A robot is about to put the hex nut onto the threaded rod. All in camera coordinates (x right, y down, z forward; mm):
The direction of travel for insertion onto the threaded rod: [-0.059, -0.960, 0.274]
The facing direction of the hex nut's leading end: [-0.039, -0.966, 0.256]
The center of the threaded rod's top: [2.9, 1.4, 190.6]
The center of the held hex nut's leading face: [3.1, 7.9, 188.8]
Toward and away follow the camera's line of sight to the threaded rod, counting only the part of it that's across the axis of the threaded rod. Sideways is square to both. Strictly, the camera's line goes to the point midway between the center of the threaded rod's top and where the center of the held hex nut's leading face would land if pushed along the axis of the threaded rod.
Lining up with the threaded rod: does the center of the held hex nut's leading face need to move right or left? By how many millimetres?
Right, 0.2 mm
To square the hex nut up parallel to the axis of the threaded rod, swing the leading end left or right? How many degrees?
Left, 1.2°
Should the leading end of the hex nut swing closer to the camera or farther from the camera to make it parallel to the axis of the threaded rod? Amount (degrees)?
Farther, 1.0°
